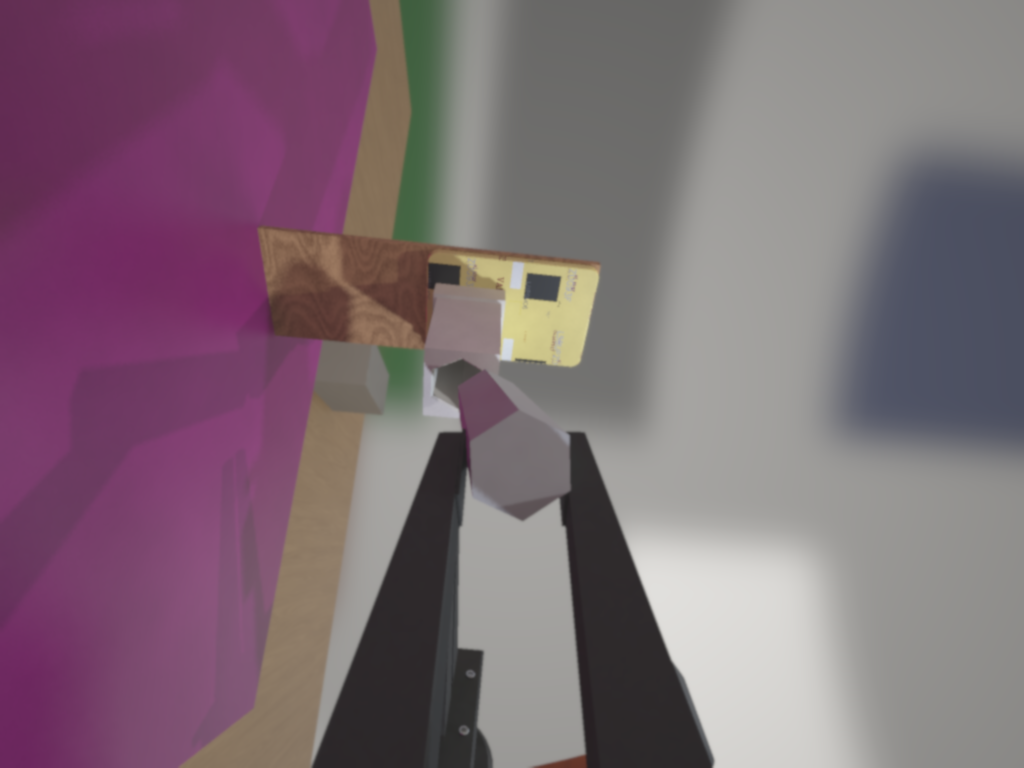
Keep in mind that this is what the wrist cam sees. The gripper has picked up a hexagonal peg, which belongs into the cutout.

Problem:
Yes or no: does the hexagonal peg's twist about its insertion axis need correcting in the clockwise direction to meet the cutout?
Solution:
Yes
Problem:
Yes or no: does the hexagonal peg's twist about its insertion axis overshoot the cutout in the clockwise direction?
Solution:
No
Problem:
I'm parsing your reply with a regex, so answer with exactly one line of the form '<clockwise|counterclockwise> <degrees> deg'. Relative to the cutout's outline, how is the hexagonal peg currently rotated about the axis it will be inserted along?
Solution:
counterclockwise 7 deg
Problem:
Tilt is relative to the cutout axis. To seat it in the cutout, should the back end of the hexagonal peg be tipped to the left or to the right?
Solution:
left
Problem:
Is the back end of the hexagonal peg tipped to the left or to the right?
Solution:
right
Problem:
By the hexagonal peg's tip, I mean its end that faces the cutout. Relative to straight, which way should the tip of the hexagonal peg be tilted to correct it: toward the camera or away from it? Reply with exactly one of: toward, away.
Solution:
toward
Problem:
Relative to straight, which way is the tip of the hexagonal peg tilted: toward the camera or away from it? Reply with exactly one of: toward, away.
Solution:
away
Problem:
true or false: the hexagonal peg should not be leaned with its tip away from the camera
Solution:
true
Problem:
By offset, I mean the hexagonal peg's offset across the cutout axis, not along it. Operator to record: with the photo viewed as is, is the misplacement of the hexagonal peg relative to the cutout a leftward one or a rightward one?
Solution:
Rightward
